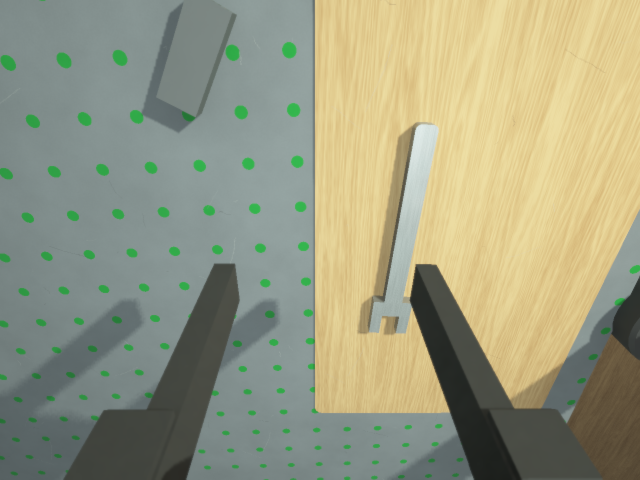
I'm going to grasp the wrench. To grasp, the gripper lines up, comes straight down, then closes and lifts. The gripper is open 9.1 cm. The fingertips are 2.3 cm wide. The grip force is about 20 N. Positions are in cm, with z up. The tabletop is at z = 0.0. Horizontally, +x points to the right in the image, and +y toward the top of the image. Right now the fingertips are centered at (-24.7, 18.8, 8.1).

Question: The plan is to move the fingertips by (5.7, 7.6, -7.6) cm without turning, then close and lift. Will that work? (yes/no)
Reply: no

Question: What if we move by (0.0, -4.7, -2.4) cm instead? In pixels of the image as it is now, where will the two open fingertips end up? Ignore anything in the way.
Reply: (253, 318) and (394, 318)

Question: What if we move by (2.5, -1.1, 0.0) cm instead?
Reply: (287, 297) and (456, 297)
